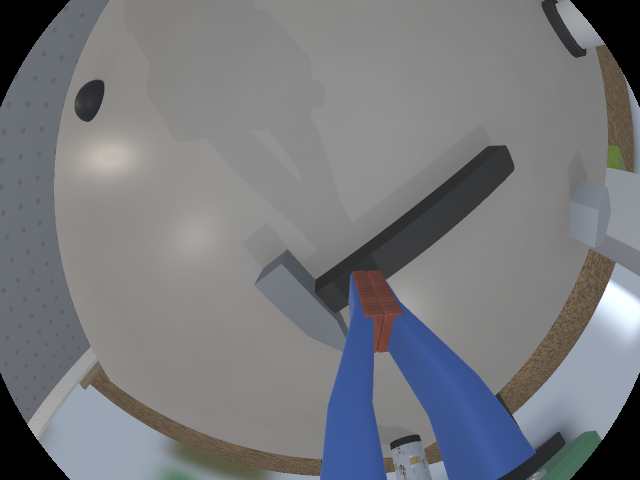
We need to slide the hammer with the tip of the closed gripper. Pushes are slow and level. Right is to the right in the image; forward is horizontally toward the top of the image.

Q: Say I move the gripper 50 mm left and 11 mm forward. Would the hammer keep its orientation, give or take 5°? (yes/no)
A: no

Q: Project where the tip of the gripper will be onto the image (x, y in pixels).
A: [275, 271]

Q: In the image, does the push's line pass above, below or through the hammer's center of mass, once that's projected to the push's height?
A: Above it

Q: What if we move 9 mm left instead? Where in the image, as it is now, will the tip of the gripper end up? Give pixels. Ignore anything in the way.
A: [348, 288]
